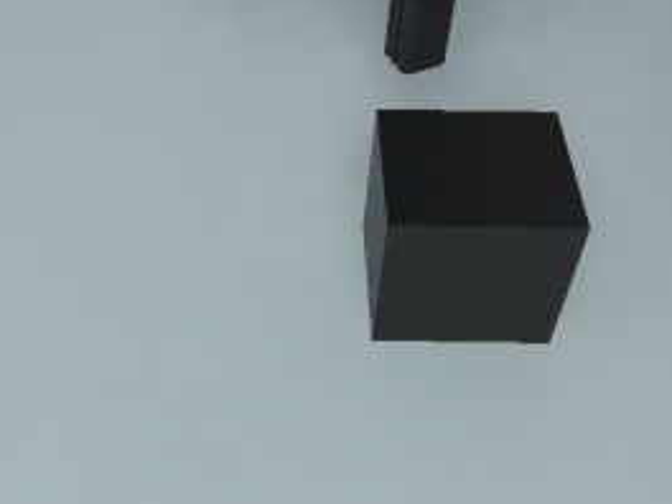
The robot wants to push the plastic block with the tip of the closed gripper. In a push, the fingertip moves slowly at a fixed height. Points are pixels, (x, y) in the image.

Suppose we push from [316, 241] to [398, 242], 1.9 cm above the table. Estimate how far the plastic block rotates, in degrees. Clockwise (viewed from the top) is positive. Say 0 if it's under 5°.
0
